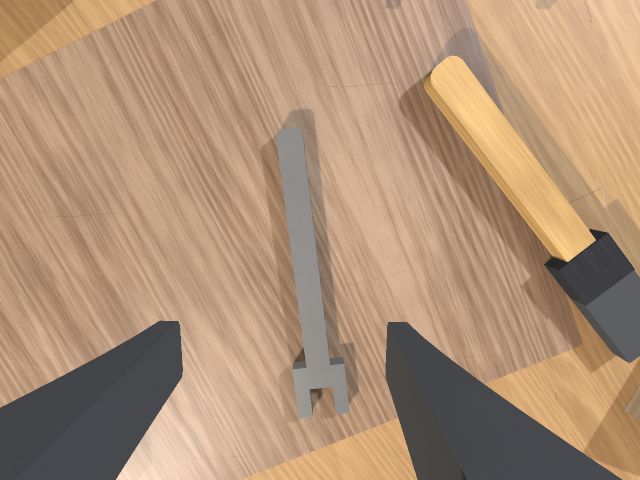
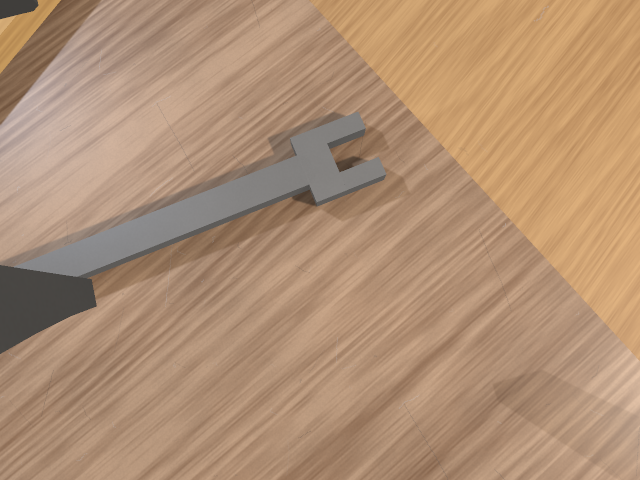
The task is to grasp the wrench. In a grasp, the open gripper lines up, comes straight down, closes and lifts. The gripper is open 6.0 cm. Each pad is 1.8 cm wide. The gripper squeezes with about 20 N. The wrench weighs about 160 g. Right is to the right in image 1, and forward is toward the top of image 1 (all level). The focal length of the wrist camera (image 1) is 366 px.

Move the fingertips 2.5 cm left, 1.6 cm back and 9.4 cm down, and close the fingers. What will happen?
A finger hits the wrench on the way in.

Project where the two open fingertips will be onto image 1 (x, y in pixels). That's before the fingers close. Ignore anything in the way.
(201, 294) and (309, 294)

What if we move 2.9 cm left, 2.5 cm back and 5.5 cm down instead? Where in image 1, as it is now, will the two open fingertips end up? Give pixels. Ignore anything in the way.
(166, 341) and (298, 342)

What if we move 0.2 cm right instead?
(187, 347) and (392, 348)

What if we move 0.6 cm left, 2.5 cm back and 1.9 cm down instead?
(190, 388) and (358, 389)

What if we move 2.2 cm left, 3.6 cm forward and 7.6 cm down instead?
(189, 204) and (314, 205)

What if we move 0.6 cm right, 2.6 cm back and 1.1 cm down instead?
(215, 406) and (394, 406)

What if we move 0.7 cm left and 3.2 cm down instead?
(194, 309) and (351, 309)

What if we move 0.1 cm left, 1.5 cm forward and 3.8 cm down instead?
(213, 265) and (367, 265)

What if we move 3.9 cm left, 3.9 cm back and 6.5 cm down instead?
(156, 360) and (279, 360)
